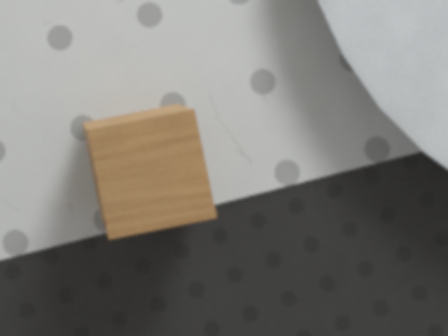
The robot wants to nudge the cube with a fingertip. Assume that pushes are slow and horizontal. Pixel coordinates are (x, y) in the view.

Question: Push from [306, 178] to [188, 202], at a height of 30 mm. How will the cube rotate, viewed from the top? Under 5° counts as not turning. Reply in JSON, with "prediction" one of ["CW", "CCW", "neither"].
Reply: {"prediction": "CW"}
